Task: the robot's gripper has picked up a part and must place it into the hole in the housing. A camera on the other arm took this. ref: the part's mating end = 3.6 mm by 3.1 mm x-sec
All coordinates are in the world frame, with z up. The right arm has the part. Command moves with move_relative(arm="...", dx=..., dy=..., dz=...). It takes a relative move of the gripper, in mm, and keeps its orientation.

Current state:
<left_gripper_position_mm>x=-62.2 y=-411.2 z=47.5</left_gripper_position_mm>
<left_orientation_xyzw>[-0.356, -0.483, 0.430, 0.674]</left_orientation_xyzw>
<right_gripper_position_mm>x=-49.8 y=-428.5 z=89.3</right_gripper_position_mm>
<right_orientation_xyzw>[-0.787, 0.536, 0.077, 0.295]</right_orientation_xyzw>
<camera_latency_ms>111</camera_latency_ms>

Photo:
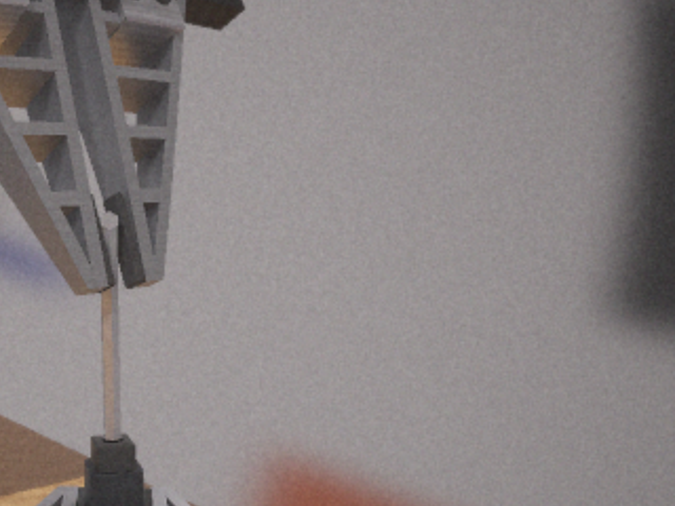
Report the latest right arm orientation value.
[-0.787, 0.536, 0.077, 0.295]
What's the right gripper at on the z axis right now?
89.3 mm
